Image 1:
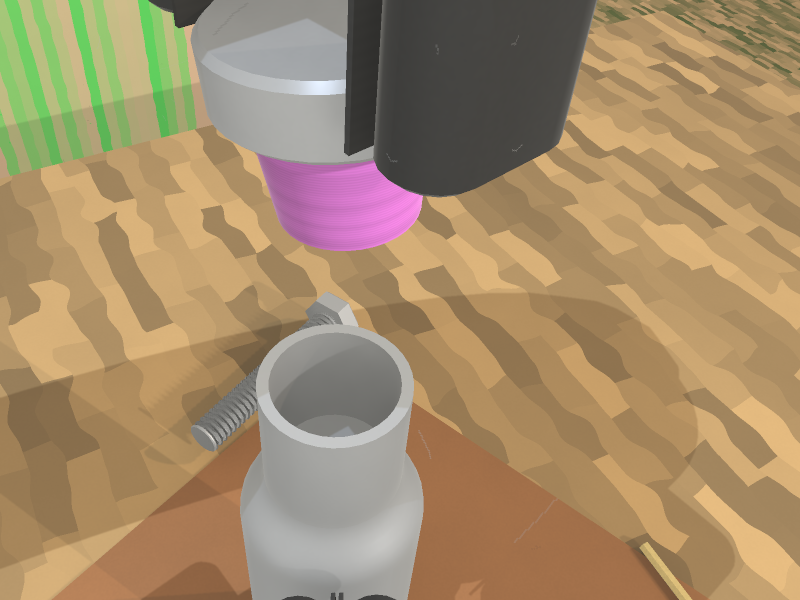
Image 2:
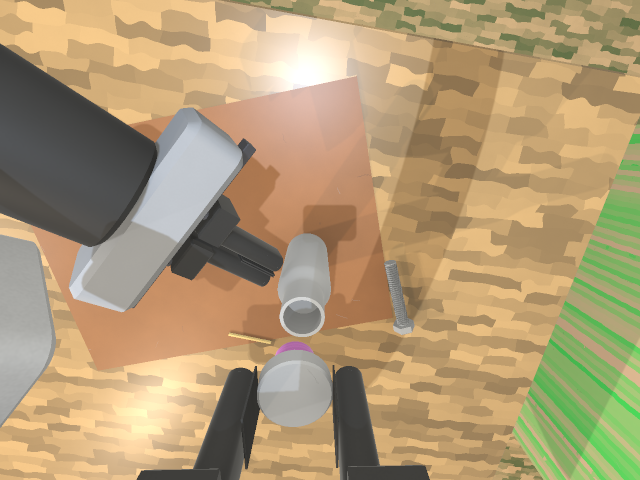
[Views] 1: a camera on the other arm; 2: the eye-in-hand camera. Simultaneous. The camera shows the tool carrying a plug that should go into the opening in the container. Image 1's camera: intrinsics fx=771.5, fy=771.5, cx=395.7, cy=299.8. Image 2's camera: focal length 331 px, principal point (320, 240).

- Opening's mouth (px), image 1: (335, 381)
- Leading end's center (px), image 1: (349, 203)
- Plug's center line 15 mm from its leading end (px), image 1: (340, 107)
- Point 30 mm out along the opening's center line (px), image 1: (338, 257)
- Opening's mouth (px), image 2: (302, 317)
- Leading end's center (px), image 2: (294, 359)
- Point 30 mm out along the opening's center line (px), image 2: (300, 346)
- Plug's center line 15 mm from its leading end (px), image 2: (295, 378)
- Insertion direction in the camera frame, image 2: [-0.01, -0.29, 0.96]
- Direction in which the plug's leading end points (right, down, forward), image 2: [-0.09, -0.22, 0.97]
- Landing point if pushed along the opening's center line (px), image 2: (298, 317)
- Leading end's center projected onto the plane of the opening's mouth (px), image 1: (342, 389)

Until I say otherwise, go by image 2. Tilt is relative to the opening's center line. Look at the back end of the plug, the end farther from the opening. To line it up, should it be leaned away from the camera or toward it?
Away

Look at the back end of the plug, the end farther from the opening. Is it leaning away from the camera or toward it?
Toward it

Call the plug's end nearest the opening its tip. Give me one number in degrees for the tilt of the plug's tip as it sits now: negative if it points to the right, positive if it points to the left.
+4°

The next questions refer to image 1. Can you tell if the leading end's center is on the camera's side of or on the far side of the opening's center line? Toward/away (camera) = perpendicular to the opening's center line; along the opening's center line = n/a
Camera's side

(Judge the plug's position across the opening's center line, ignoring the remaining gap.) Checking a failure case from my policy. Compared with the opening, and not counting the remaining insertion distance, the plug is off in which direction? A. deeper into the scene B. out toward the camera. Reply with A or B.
B
